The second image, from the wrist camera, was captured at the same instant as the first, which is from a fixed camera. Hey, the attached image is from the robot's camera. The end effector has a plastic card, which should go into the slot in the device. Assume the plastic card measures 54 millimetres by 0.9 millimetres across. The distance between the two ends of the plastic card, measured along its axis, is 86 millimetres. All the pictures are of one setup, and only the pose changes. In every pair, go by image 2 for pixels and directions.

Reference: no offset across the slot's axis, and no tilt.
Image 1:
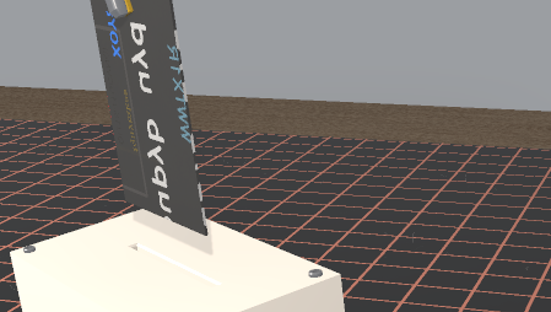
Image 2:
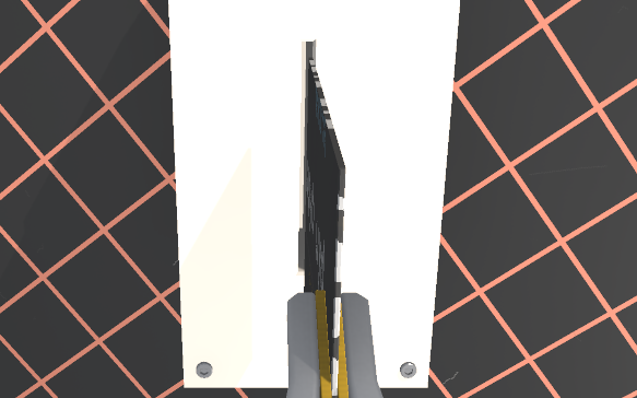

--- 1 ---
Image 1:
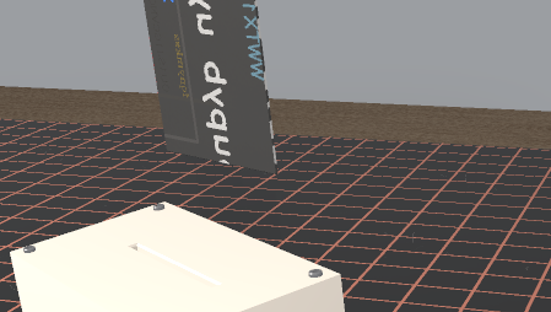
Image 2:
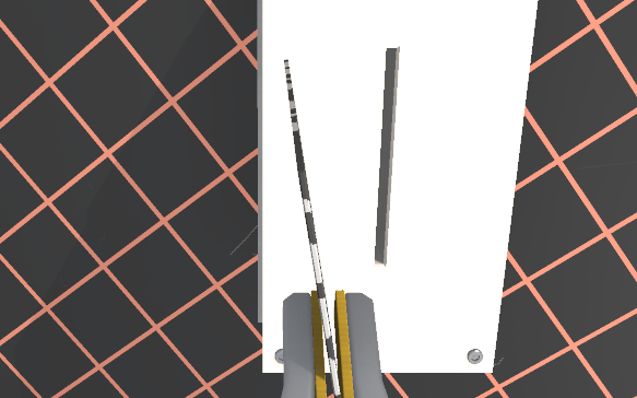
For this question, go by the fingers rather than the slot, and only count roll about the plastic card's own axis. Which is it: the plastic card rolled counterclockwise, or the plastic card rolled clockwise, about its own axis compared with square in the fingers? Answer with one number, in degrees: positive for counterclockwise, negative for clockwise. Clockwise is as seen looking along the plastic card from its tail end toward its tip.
9.9

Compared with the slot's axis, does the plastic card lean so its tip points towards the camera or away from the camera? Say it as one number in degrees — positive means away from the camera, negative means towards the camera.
0.9

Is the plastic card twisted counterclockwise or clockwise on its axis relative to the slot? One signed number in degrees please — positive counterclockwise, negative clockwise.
9.9

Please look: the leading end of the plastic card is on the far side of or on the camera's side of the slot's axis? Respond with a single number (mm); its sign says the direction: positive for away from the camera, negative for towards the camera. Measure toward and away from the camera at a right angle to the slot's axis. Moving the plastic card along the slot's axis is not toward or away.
-9.9

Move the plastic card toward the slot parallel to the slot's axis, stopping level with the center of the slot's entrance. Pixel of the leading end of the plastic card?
(301, 146)

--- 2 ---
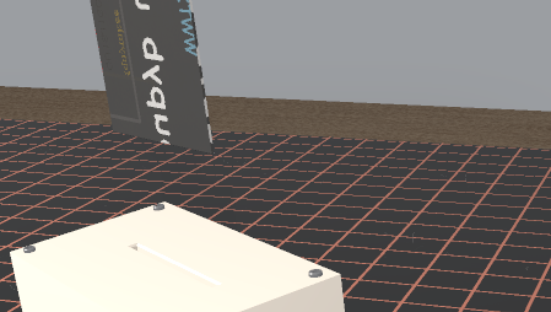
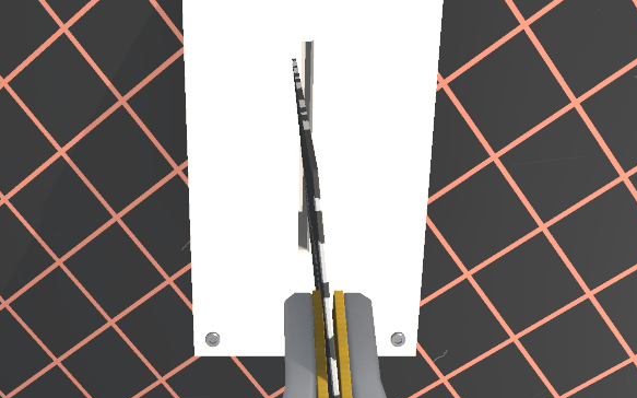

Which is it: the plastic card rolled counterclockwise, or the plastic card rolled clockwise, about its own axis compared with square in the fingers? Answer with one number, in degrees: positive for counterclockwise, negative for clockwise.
6.7

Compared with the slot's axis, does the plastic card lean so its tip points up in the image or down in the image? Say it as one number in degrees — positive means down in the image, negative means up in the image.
0.0

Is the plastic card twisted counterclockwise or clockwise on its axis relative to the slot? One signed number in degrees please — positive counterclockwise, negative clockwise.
6.7

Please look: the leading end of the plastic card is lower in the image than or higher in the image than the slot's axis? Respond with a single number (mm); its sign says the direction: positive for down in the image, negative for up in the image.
-3.7

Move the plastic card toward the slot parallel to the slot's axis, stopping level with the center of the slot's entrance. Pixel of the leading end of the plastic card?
(299, 137)
